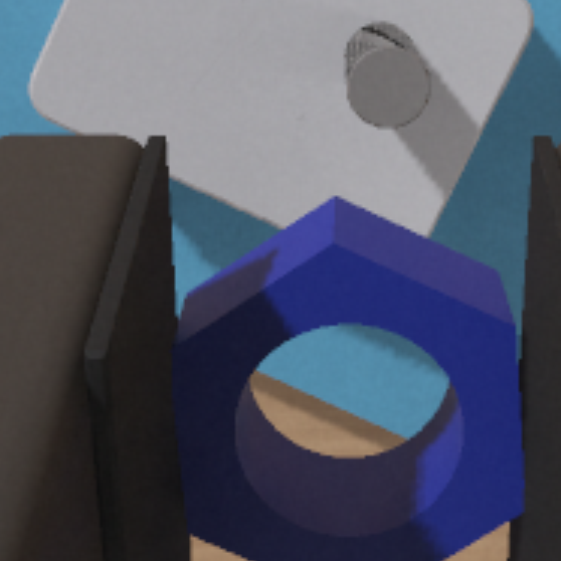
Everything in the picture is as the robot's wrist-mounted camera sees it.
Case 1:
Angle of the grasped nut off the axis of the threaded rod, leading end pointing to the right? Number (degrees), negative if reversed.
0

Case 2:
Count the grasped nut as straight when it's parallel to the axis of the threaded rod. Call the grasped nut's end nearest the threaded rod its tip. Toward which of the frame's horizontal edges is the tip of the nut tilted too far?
Toward the top edge

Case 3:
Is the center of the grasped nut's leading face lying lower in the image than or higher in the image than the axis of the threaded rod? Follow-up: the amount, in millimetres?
2.2 mm lower

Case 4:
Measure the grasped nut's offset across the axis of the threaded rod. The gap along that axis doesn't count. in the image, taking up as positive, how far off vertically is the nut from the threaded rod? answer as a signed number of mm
-2.2 mm

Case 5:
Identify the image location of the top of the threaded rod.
(388, 87)

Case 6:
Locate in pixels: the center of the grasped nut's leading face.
(349, 363)

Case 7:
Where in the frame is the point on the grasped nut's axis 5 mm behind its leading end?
(349, 412)

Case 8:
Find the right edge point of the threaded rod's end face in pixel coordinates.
(430, 87)

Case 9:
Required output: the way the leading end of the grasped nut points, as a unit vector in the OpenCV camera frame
[0.00, -0.24, 0.97]

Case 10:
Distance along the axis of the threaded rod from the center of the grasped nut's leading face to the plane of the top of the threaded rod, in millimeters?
Hard to tell from nearly end-on: roughly 64 to 79 mm. A side view would settle it.

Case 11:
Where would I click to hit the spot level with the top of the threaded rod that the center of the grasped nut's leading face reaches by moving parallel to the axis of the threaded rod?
(343, 111)

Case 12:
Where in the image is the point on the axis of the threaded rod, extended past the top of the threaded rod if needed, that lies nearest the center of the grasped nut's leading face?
(448, 313)

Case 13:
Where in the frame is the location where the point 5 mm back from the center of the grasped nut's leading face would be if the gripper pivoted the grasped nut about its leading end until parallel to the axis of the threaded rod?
(349, 404)
